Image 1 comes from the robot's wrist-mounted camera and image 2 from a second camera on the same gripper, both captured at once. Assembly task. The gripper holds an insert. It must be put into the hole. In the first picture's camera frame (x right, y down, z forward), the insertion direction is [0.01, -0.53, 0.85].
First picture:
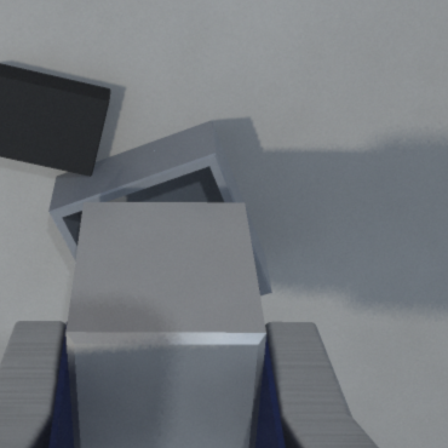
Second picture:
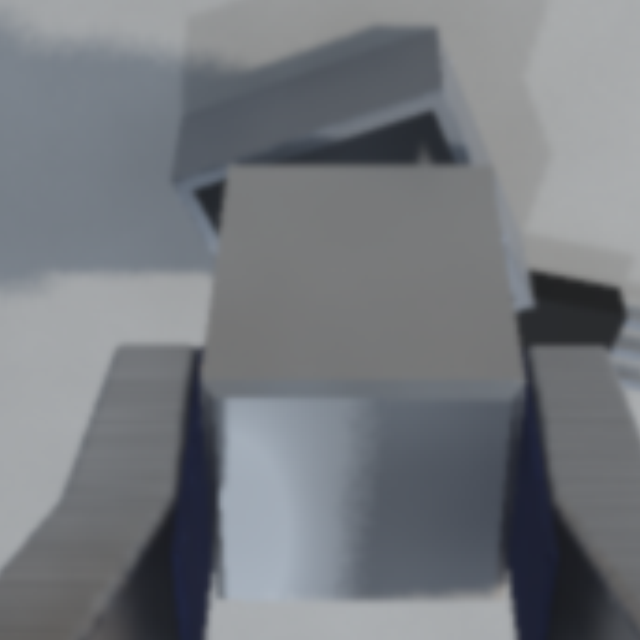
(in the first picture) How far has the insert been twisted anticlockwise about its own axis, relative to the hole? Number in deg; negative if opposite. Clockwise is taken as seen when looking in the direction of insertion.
-21.9

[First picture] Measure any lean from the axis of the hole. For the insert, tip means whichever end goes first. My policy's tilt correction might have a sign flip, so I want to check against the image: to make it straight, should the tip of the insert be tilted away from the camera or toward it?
The tip should be tilted away from the camera.

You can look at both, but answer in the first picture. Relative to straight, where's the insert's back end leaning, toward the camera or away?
It's leaning away from the camera.

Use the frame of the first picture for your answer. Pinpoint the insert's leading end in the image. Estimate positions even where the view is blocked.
(163, 263)

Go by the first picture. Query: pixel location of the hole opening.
(163, 254)

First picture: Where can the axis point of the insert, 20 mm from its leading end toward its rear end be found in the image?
(164, 332)

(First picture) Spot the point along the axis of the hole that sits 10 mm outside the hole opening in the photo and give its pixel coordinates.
(163, 284)

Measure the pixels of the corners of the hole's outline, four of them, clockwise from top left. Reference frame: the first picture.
(61, 217), (209, 165), (260, 289), (122, 332)

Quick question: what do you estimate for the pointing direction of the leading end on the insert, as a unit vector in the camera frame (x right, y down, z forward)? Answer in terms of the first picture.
[0.01, -0.55, 0.83]

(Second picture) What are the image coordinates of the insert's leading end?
(358, 264)

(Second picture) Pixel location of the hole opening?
(357, 247)

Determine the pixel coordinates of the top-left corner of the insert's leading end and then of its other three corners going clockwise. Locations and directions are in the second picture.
(240, 168), (478, 168), (466, 352), (249, 351)

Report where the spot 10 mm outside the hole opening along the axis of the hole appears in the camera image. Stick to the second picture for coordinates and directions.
(358, 300)

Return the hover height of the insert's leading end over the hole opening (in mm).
3.3 mm

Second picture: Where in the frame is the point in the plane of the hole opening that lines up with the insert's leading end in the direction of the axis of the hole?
(358, 247)

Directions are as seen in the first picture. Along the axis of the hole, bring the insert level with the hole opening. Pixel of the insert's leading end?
(163, 254)
